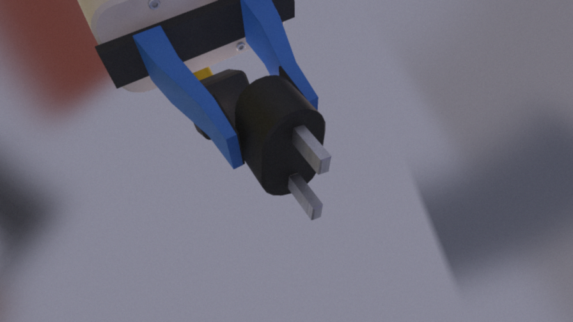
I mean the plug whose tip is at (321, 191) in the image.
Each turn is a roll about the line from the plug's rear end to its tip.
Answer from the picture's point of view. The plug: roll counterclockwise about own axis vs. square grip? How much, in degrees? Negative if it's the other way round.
-11
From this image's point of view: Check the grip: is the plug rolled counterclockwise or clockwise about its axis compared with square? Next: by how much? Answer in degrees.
clockwise, 11 degrees
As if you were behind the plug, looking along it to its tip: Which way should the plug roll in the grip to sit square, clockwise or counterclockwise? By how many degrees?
clockwise, 11 degrees
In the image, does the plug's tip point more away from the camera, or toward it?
toward
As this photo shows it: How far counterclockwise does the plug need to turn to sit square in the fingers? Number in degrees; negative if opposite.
+11
